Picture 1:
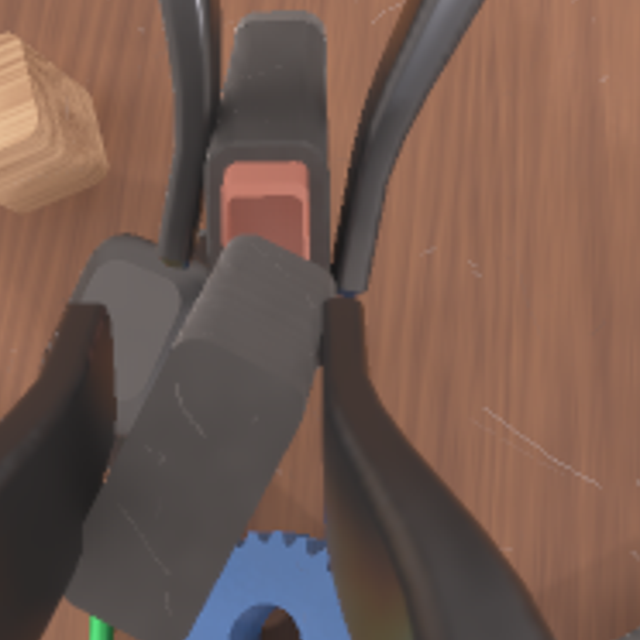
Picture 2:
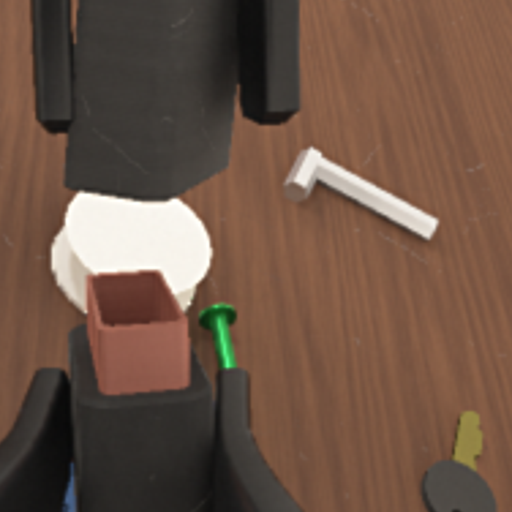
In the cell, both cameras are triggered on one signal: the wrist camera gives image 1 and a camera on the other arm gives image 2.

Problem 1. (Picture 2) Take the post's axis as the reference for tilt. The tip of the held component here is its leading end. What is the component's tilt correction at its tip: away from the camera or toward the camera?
The tip needs 3° toward the camera.
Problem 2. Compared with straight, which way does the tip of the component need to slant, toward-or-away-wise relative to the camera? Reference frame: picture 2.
Toward the camera
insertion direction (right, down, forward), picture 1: [0.00, -0.22, 0.98]
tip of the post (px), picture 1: [267, 287]
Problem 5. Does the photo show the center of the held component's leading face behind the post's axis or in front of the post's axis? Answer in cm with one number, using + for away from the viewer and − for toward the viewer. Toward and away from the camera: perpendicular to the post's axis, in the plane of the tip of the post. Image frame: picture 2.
+0.3
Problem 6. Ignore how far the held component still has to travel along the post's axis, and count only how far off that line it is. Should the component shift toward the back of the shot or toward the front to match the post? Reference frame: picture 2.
Toward the front
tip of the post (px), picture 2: [132, 296]
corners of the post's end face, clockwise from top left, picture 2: [84, 273], [159, 268], [190, 324], [98, 331]
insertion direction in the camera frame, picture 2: [0.02, 0.99, 0.12]
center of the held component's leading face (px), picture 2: [152, 176]
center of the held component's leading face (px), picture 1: [233, 363]
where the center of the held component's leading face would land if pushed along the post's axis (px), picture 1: [240, 303]
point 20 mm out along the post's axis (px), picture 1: [261, 361]
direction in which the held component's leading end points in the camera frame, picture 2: [-0.10, 0.98, 0.16]
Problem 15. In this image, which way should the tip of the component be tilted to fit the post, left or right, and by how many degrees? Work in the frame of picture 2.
Right, 7 degrees
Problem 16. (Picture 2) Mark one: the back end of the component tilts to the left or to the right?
right
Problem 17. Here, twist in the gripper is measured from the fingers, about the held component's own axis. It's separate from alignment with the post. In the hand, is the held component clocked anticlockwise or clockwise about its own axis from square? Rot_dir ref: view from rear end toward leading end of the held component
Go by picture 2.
clockwise
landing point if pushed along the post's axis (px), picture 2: [155, 290]
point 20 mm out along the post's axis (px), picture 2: [127, 149]
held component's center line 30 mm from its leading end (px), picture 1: [179, 494]
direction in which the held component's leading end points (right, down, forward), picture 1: [0.11, -0.16, 0.98]
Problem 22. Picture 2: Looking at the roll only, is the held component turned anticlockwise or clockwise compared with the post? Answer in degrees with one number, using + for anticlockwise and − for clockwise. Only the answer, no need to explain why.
-27
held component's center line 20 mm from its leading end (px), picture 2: [166, 28]
